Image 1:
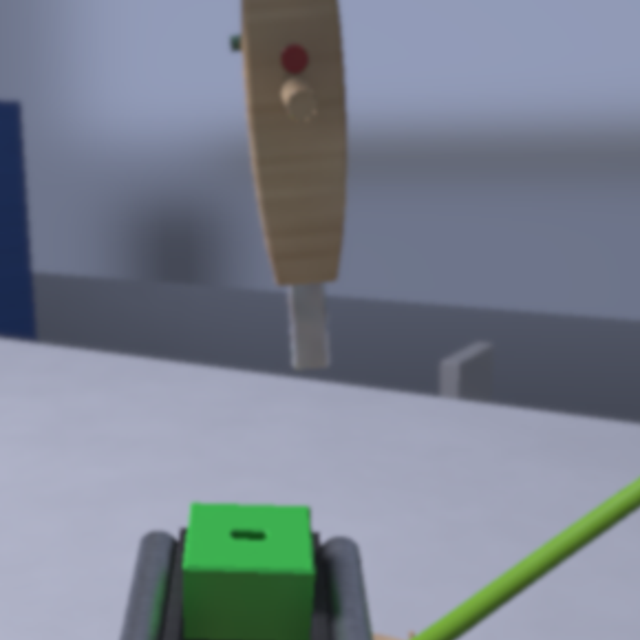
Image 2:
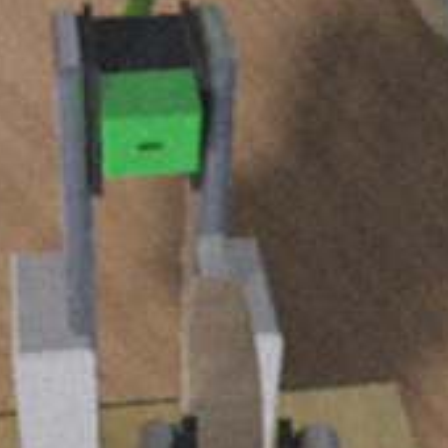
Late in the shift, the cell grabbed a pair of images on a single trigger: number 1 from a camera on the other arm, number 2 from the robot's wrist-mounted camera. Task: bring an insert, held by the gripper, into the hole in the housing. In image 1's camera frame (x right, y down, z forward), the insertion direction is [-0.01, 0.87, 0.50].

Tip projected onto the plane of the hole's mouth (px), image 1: [301, 523]
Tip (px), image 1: [311, 365]
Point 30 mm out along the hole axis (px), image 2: [173, 284]
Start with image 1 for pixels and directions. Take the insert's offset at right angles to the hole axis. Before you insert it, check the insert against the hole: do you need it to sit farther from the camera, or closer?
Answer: Closer
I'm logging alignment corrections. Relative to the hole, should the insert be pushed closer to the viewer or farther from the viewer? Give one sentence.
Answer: It should be pushed closer to the viewer.
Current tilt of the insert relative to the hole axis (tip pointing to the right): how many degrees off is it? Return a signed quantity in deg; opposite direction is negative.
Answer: +6
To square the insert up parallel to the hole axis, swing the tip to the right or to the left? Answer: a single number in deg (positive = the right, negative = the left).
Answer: -6
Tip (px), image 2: [212, 238]
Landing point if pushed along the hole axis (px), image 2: [192, 134]
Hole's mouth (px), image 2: [152, 147]
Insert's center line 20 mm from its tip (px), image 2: [218, 333]
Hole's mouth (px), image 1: [249, 534]
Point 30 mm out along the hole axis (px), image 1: [255, 322]
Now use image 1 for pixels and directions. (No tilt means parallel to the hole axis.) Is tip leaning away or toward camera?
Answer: toward
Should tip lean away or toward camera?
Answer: away
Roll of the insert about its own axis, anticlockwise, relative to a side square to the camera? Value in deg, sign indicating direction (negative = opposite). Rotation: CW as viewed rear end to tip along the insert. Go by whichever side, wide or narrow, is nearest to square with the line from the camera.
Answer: +3
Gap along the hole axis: 23 mm
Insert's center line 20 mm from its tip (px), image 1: [300, 197]
